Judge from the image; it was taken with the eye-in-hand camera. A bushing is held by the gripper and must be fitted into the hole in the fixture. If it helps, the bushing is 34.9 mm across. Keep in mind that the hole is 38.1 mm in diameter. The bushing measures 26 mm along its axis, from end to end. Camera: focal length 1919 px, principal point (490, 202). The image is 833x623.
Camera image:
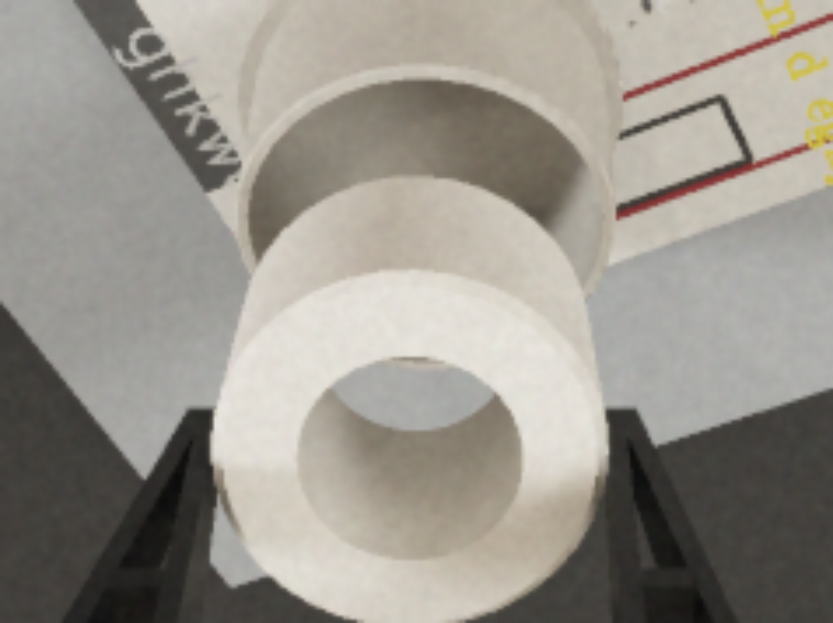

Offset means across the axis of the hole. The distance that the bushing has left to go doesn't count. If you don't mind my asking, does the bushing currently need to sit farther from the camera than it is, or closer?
closer
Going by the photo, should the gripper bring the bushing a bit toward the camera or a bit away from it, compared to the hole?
A bit toward the camera, 1 mm.
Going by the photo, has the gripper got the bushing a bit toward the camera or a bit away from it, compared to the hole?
A bit away from the camera, 1 mm.
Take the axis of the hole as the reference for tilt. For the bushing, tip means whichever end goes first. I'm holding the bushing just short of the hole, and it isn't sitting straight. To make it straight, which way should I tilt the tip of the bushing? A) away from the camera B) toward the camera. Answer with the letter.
B
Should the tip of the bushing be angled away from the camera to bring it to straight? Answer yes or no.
no
